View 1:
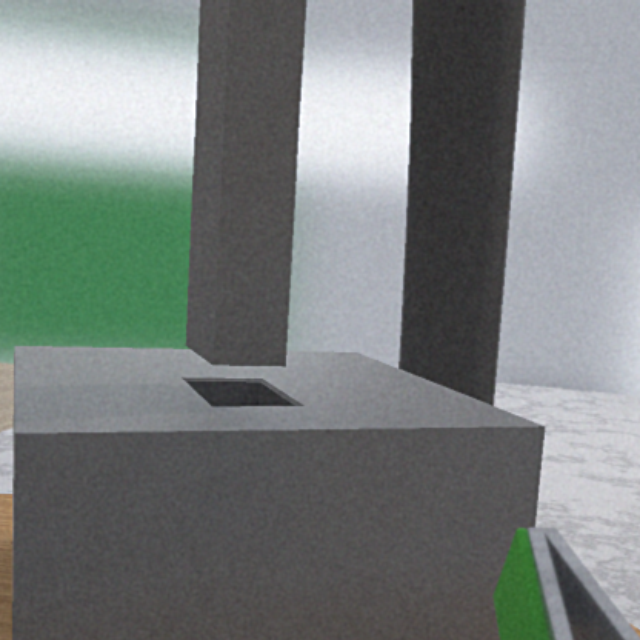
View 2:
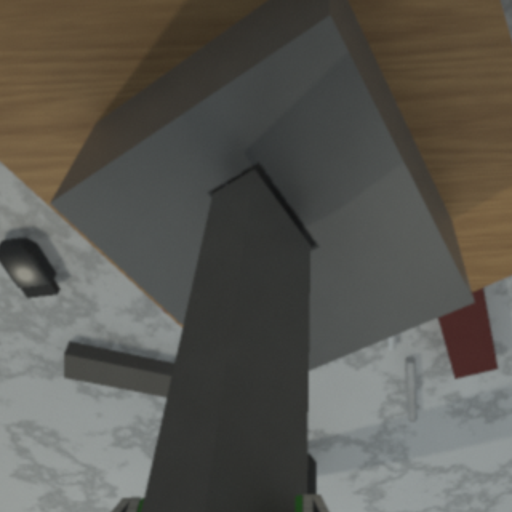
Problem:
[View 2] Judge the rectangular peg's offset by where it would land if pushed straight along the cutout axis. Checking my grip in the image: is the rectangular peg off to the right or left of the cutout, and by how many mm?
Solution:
Left, 0.7 mm
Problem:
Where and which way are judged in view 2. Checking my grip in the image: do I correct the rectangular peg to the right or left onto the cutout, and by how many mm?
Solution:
Right, 0.7 mm
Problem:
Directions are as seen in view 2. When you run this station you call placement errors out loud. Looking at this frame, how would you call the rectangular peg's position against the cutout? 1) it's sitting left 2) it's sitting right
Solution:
1
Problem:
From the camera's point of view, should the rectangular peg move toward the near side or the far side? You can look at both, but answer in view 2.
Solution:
Toward the far side.
